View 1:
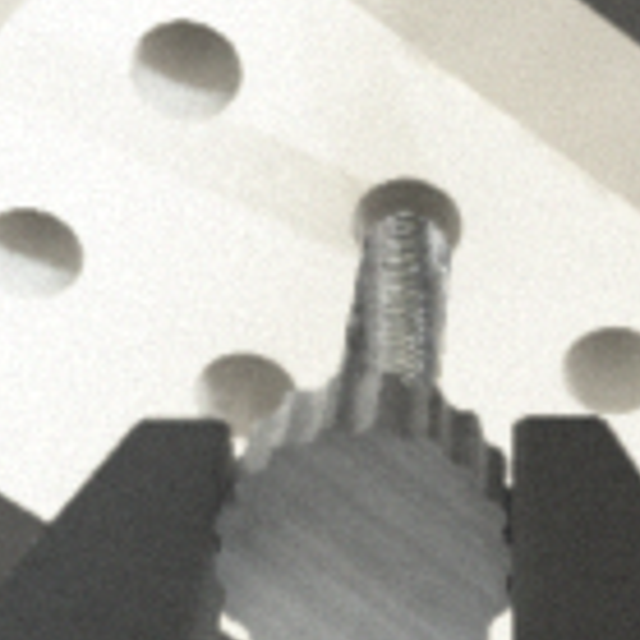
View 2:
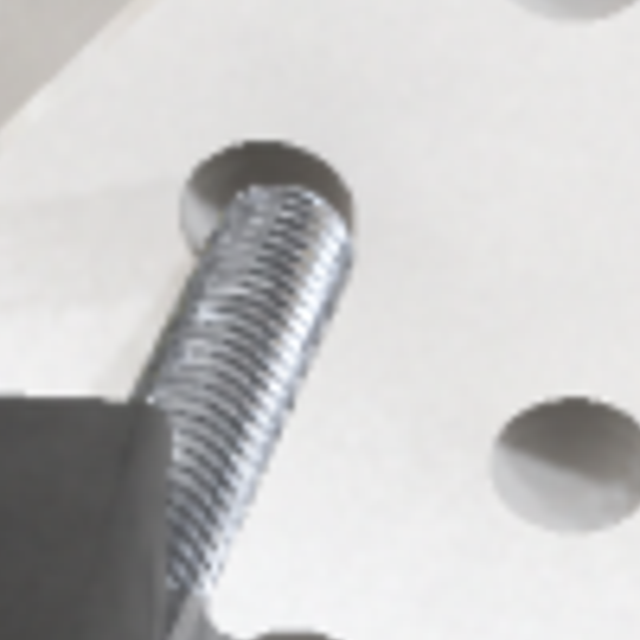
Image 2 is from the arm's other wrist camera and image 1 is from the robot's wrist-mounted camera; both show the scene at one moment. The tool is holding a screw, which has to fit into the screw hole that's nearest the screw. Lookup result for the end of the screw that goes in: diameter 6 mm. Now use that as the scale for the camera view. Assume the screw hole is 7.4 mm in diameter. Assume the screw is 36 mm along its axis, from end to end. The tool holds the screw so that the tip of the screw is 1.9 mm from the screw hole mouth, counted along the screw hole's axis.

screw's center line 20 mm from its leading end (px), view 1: [386, 399]
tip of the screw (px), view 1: [406, 253]
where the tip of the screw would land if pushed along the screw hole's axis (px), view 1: [407, 237]
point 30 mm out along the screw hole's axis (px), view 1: [378, 541]
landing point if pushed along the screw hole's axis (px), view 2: [289, 218]
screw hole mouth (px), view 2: [267, 217]
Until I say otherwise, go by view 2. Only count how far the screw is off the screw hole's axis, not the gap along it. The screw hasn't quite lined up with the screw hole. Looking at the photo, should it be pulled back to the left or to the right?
It should be pulled back to the left.
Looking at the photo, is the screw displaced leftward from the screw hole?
No
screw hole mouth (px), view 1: [407, 226]
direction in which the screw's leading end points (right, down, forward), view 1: [0.04, -0.23, 0.97]
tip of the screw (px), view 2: [286, 243]
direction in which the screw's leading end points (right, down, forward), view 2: [0.17, -0.57, 0.80]
